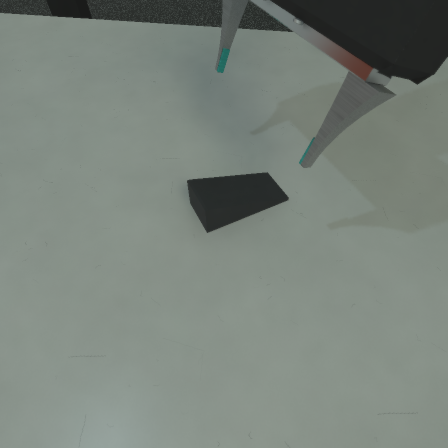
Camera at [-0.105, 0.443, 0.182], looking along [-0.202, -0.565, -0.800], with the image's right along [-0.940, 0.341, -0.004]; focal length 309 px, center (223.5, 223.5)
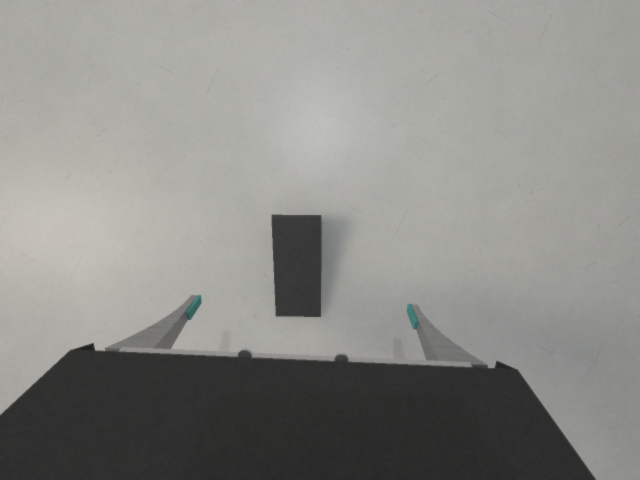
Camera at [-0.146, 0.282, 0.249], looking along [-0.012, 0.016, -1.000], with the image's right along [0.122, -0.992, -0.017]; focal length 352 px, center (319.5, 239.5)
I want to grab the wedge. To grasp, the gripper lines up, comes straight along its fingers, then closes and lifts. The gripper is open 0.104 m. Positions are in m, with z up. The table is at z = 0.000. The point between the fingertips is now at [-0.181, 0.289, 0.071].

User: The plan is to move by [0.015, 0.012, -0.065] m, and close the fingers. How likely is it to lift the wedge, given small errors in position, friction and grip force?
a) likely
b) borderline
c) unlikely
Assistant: a

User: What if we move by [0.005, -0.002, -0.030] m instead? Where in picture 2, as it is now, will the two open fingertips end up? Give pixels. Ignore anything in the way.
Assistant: [223, 282] and [399, 289]

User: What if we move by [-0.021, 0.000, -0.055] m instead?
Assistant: [227, 315] and [383, 322]
